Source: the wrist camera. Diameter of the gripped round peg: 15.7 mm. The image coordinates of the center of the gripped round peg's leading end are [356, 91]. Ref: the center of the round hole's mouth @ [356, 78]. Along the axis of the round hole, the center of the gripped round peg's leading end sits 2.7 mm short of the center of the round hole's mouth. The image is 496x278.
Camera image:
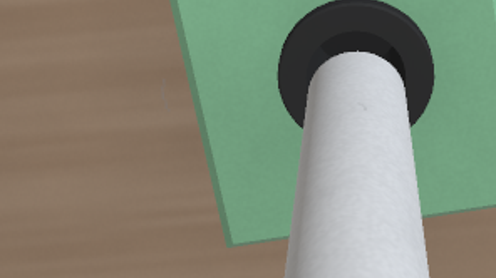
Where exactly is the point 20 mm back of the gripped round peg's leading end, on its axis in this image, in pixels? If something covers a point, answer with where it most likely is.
[356, 151]
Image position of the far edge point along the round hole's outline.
[356, 123]
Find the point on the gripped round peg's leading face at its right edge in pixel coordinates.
[392, 91]
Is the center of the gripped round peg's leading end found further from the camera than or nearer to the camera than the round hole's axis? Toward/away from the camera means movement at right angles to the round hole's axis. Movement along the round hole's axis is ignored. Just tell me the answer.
Further
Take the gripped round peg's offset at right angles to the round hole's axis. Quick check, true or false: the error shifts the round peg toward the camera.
False
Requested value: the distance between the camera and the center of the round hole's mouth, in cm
14.5 cm
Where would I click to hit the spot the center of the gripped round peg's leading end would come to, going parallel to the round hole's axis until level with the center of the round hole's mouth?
[356, 85]
